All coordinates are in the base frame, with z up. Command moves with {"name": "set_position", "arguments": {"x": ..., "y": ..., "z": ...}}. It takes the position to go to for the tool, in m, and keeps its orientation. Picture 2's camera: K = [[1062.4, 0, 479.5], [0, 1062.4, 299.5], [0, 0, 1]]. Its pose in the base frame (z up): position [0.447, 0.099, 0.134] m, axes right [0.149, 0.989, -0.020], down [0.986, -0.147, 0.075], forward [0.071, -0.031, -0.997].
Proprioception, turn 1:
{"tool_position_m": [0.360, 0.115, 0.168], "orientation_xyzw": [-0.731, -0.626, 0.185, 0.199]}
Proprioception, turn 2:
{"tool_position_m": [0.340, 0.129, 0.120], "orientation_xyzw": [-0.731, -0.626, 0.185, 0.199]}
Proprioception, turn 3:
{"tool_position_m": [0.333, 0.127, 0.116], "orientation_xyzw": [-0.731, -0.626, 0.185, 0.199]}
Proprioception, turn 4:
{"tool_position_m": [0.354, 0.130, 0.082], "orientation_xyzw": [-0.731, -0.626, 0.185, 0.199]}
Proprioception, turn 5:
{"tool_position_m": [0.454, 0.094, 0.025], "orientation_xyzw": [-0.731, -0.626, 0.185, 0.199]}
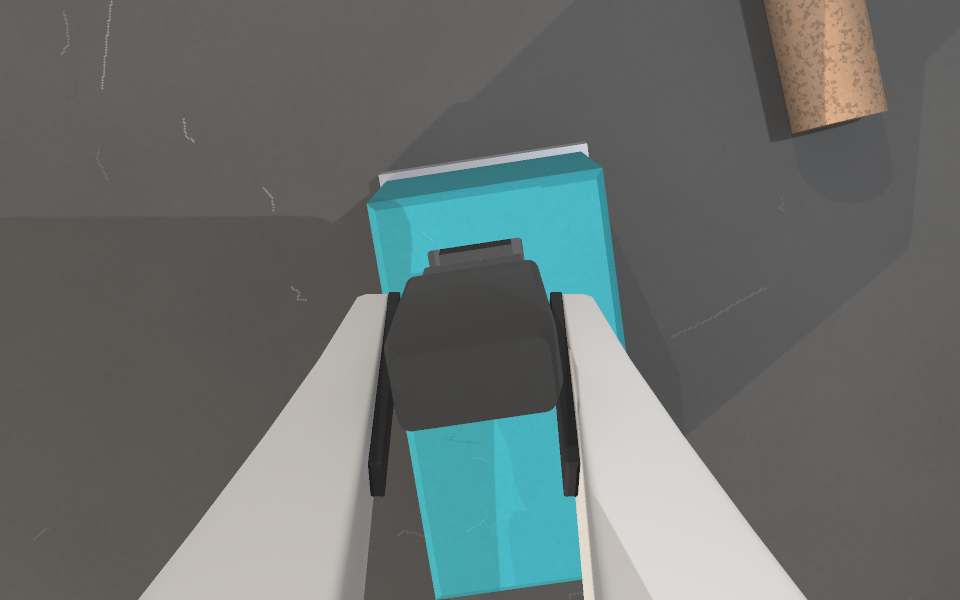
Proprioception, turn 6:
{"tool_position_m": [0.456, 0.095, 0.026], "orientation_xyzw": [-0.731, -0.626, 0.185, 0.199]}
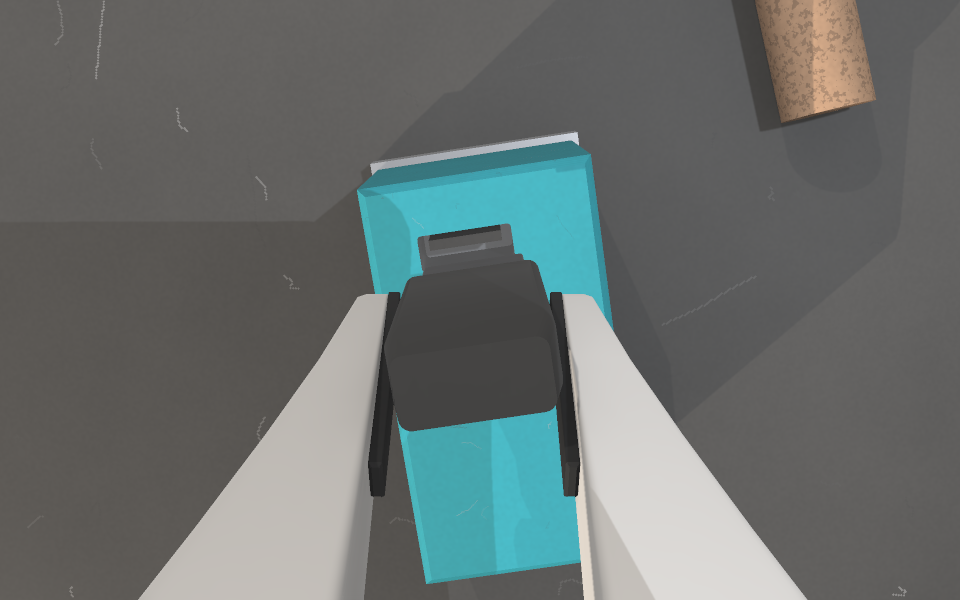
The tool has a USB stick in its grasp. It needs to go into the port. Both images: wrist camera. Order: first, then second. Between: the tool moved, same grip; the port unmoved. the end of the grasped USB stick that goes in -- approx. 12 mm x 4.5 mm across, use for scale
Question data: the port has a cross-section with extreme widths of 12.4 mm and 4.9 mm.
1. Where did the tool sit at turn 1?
[0.360, 0.115, 0.168]
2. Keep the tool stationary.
{"name": "set_position", "arguments": {"x": 0.456, "y": 0.095, "z": 0.026}}
